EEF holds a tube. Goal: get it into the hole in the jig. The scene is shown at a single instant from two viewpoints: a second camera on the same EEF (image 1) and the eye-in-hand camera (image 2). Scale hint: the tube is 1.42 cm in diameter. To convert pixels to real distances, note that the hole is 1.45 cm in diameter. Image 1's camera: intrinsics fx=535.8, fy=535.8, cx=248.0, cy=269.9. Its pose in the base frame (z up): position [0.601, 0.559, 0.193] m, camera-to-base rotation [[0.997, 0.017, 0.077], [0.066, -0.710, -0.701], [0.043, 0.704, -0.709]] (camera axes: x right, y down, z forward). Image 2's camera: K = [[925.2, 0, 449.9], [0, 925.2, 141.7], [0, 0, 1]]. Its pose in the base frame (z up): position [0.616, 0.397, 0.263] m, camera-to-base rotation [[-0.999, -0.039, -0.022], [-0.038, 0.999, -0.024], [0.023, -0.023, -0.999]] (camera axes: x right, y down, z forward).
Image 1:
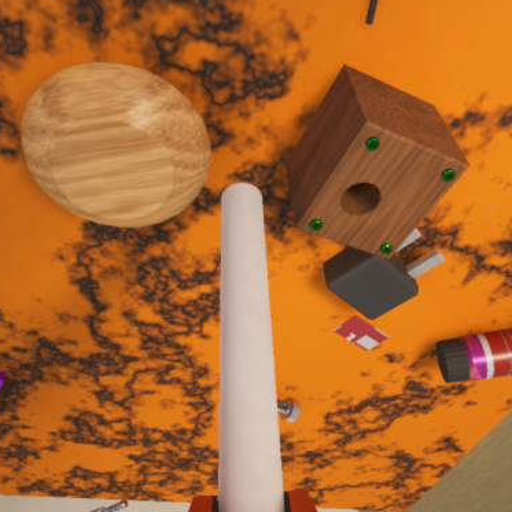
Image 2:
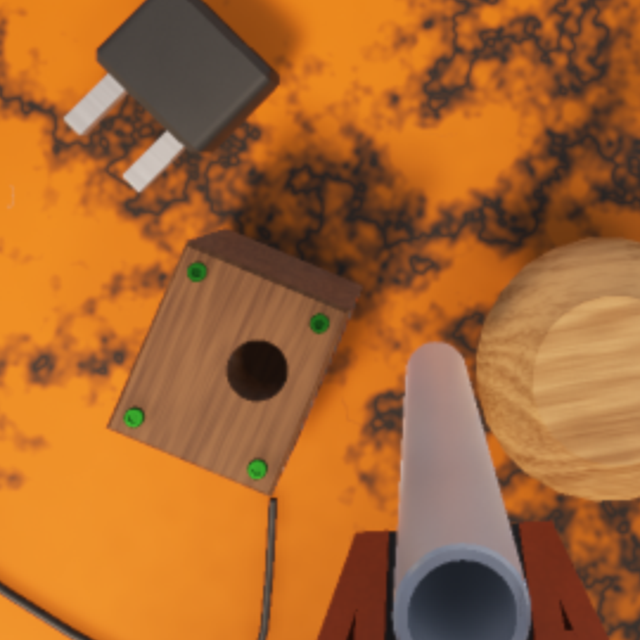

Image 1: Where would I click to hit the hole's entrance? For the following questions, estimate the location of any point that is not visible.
(360, 199)

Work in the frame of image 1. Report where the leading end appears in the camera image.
(241, 199)

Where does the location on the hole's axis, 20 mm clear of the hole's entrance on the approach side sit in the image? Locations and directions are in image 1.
(372, 236)

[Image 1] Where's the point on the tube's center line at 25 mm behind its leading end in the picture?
(243, 249)

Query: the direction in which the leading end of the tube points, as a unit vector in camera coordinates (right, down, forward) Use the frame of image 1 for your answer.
[-0.03, -0.72, 0.69]

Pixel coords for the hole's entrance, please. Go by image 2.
(257, 370)

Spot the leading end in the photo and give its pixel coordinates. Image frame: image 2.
(436, 372)

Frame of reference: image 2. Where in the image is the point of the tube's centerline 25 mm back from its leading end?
(438, 395)

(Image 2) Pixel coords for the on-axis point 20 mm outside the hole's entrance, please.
(239, 391)

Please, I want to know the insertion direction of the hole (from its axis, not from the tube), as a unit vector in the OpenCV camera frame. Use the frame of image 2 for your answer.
[-0.02, 0.02, 1.00]

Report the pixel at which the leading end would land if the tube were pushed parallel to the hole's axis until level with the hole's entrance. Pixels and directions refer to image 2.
(436, 371)

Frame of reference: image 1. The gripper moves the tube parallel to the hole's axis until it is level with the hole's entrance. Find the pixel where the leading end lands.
(241, 198)

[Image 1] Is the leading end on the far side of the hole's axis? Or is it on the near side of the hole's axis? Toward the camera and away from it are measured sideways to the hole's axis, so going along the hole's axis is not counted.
near side

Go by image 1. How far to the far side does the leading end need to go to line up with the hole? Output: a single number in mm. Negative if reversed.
10.6

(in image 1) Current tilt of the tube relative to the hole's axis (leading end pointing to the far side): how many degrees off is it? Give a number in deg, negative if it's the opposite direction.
-1

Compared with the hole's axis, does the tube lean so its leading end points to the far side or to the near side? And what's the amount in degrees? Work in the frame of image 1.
1 degree to the near side

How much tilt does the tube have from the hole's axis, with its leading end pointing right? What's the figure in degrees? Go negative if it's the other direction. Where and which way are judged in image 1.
1

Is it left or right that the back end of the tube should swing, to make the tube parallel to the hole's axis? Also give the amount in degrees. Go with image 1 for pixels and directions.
1 degree right

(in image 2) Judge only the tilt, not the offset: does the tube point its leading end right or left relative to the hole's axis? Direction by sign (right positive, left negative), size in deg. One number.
-1

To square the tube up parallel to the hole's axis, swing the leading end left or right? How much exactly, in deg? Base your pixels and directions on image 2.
1 degree right
